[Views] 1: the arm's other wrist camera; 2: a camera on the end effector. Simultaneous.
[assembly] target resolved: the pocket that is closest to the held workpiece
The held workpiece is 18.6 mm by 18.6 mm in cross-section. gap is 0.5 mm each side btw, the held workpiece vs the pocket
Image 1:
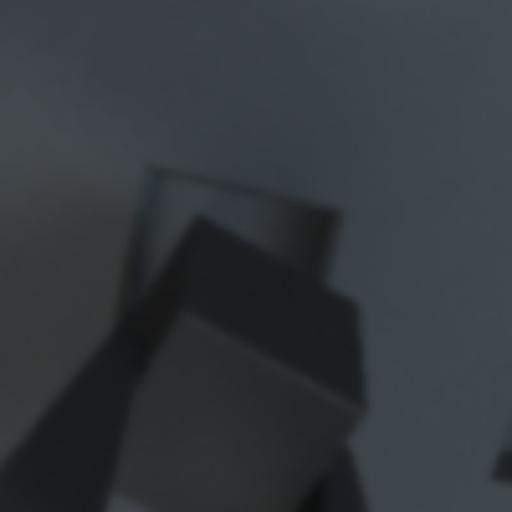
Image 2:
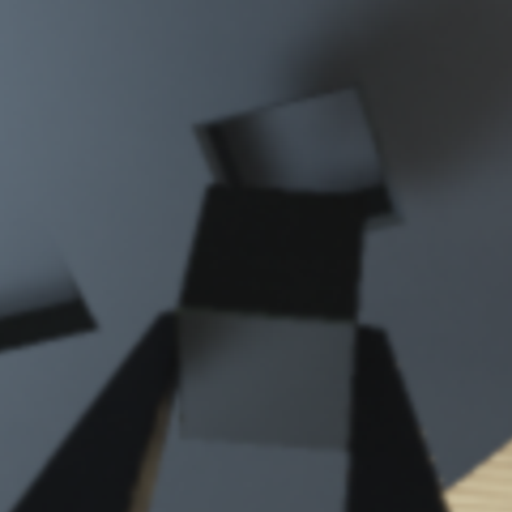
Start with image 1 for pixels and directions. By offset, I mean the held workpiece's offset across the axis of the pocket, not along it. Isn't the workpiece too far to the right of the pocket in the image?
Yes
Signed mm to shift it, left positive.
1.9 mm
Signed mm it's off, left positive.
-1.9 mm
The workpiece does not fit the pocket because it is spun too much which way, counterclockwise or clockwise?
clockwise
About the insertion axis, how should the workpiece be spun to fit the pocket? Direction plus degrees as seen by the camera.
CCW 19°
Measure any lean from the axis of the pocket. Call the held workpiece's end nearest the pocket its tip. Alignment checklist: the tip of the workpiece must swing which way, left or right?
right
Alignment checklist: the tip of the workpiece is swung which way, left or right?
left
